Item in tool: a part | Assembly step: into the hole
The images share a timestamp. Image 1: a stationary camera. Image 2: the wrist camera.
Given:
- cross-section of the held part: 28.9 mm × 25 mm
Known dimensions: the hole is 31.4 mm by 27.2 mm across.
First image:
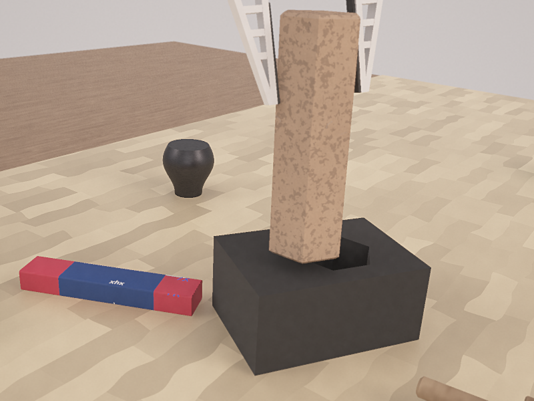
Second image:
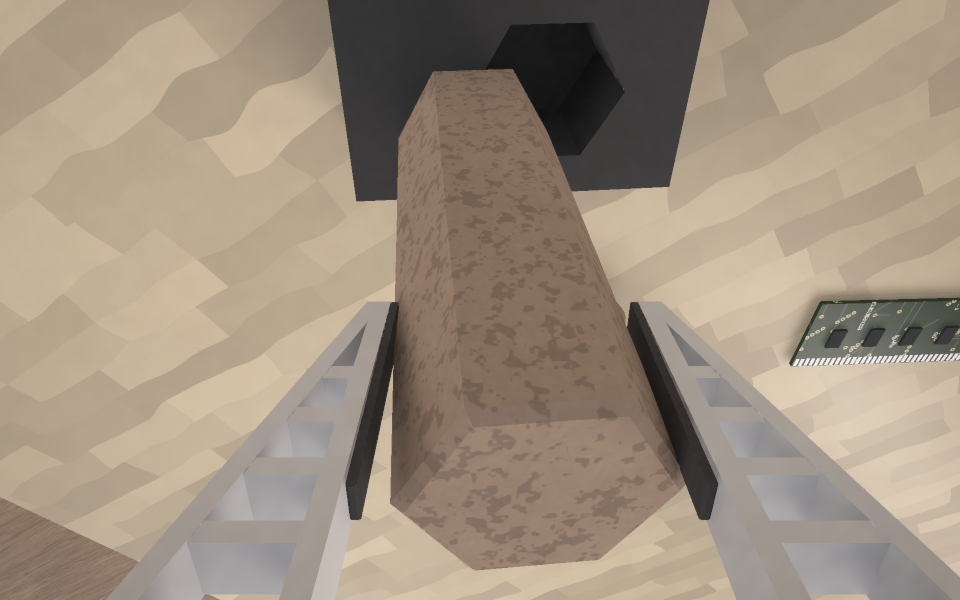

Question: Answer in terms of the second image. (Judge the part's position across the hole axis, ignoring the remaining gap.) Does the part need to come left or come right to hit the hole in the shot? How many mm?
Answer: Right, 16.1 mm
